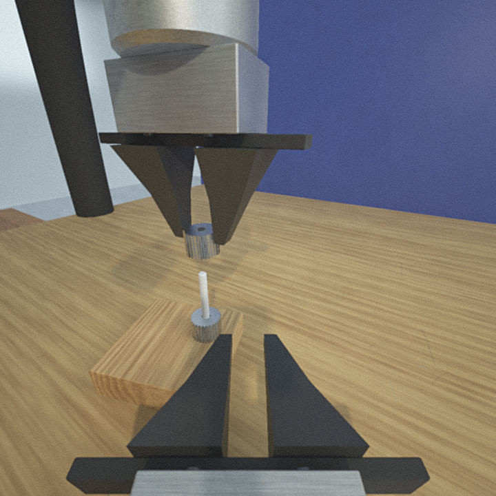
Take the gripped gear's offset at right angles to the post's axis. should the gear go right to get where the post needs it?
no
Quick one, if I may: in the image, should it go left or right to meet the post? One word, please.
left
